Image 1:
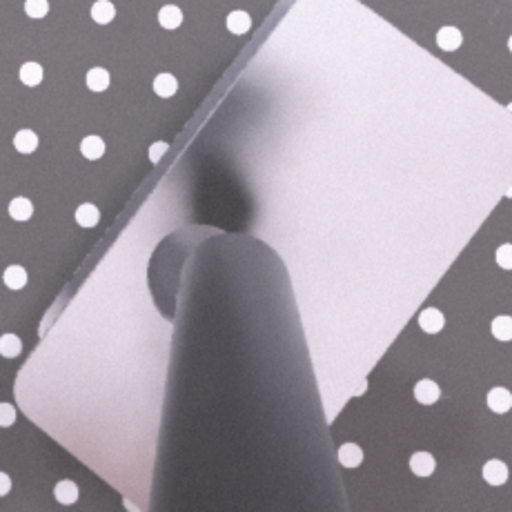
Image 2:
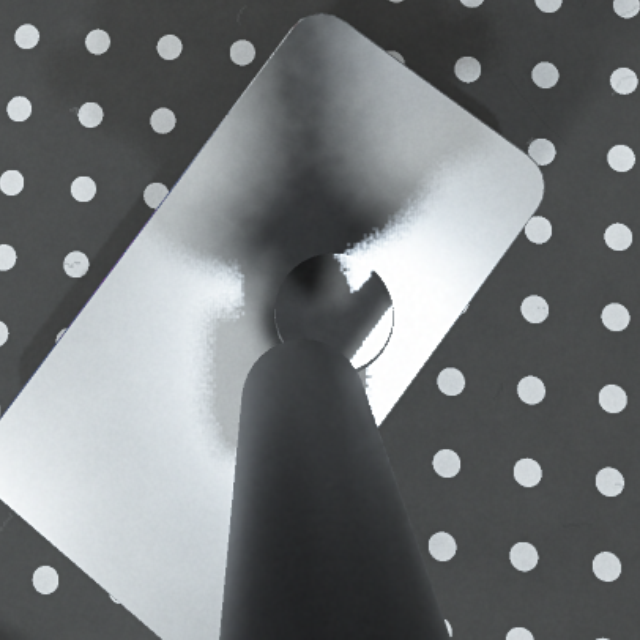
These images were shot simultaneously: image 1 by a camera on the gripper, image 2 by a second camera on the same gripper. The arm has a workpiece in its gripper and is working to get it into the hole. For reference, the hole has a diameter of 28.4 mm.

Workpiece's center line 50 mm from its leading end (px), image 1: (243, 429)
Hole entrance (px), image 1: (199, 278)
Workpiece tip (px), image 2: (303, 403)
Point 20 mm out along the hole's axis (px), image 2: (338, 339)
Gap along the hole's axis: 29.7 mm

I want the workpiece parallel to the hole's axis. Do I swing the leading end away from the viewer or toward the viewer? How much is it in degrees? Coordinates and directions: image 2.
0°
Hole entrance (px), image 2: (334, 314)
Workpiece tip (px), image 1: (235, 288)
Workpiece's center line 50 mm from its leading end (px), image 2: (320, 544)
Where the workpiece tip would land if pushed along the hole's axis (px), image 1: (227, 241)

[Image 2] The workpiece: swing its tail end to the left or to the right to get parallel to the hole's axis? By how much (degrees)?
Left, 2°

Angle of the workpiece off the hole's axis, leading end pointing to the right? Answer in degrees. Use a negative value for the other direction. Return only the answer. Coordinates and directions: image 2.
-2
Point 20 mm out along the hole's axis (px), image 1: (201, 312)
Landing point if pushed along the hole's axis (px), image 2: (303, 355)

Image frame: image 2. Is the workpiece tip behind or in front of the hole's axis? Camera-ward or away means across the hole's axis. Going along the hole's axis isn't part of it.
Behind

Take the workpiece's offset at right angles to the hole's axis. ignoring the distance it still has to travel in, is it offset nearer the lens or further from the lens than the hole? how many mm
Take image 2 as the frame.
further from the lens, 9.1 mm
